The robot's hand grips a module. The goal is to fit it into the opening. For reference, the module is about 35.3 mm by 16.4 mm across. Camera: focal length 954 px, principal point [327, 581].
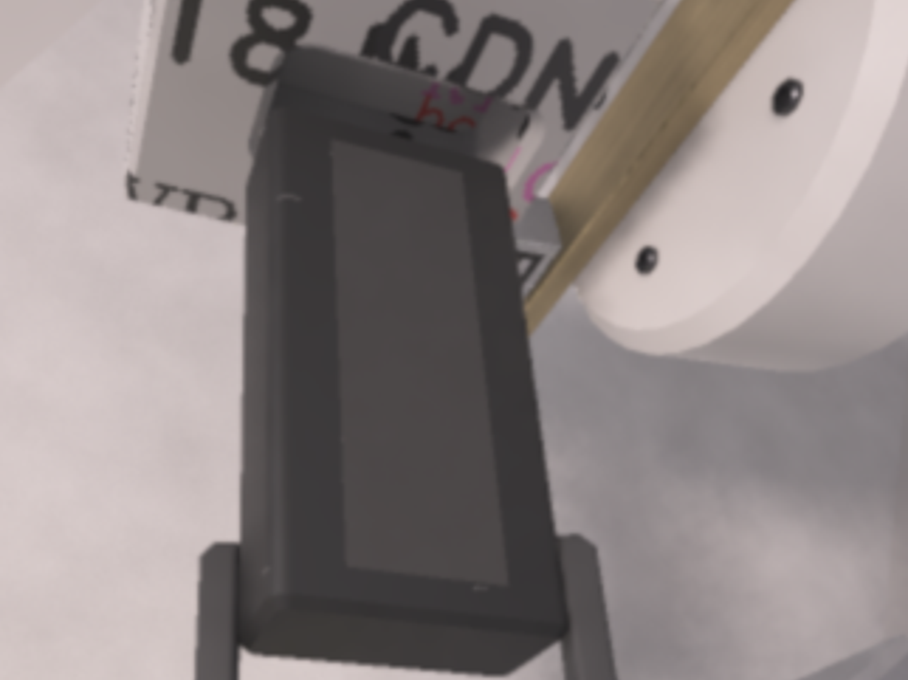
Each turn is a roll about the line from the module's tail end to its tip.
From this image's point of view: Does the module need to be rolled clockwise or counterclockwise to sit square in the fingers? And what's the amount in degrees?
counterclockwise, 19°
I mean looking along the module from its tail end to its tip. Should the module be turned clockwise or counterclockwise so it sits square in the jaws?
counterclockwise
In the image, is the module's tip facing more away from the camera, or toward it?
away
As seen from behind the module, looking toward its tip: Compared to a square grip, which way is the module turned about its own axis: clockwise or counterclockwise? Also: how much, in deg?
clockwise, 19°
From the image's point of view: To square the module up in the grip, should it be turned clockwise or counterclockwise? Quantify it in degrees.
counterclockwise, 19°
